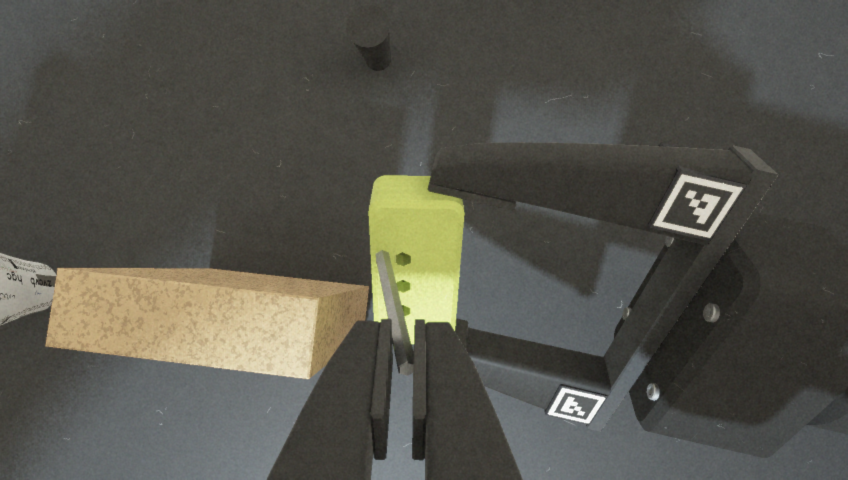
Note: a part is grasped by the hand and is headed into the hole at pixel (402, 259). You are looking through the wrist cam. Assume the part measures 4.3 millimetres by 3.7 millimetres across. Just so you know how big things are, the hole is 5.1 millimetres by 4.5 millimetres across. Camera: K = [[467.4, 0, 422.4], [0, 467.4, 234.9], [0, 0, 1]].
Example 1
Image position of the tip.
(382, 255)

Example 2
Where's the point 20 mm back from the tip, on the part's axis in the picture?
(392, 300)

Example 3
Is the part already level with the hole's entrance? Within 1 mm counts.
Yes

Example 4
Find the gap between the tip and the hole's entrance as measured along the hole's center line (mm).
1

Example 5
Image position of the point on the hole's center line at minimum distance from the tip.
(402, 261)

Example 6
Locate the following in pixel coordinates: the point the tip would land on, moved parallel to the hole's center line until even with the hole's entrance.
(382, 254)

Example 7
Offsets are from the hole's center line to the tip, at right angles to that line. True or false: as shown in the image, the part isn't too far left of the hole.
False

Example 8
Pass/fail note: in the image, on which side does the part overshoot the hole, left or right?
Left

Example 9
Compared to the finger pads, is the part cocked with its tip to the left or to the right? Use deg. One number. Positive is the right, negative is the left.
-11

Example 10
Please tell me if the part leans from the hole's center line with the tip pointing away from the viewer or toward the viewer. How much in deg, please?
3 degrees away

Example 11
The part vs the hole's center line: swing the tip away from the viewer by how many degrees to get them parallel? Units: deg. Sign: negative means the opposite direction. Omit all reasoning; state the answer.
-3

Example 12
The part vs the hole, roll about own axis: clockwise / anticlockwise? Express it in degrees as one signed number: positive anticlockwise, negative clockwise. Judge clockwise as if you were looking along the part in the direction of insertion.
0

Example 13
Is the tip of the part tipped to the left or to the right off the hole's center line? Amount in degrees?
11 degrees left

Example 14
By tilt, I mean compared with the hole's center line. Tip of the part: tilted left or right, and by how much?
Left by 11°

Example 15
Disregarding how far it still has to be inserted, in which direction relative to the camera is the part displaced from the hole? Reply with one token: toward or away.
toward

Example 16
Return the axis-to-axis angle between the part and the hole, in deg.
11

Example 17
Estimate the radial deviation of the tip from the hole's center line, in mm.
6
